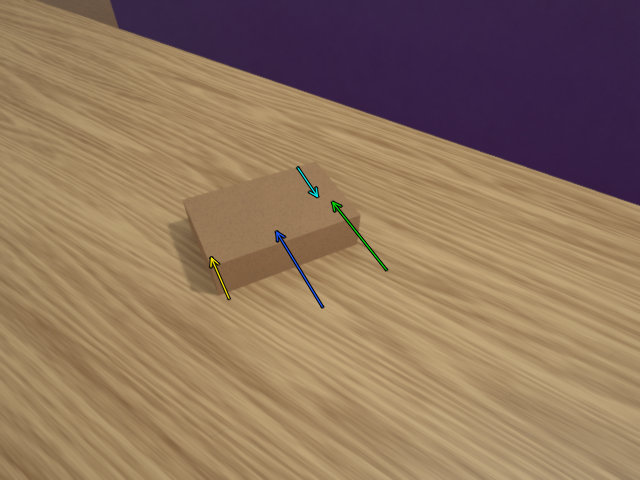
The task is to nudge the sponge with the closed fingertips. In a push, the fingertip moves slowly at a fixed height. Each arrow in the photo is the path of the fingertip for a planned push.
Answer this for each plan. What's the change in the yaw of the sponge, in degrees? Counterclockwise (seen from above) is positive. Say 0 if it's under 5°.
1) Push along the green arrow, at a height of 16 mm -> 29
